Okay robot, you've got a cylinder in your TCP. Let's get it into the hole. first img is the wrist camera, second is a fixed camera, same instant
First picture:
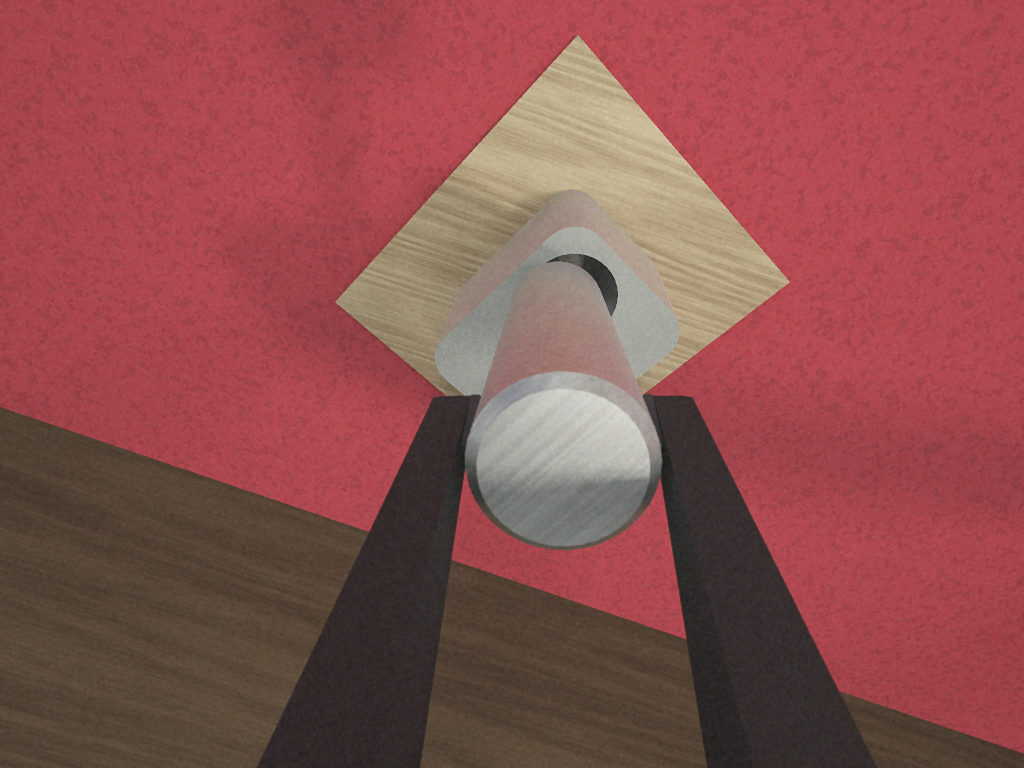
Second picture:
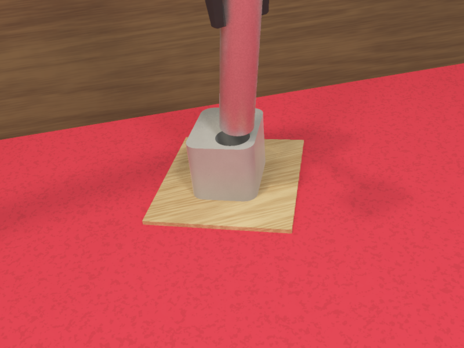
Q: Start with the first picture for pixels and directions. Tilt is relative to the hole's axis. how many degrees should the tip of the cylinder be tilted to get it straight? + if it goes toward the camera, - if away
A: +11°
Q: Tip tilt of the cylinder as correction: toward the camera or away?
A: As correction, the tip should be tilted 11° toward the camera.
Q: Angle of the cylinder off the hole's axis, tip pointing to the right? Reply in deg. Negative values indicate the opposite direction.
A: -1
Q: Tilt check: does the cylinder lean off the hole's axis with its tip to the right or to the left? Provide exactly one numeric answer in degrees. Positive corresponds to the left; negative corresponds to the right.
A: 1
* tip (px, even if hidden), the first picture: (557, 306)
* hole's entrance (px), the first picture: (573, 296)
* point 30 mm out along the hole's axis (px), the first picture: (574, 334)
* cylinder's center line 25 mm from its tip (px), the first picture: (557, 323)
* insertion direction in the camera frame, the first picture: [0.06, -0.49, 0.87]
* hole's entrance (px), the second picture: (232, 137)
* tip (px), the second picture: (236, 127)
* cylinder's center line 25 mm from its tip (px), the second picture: (237, 102)
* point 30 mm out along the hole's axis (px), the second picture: (229, 105)
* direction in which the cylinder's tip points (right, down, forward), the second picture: [-0.02, 0.73, 0.68]
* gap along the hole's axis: 7.4 mm
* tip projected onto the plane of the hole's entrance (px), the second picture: (237, 134)
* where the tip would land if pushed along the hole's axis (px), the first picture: (557, 298)
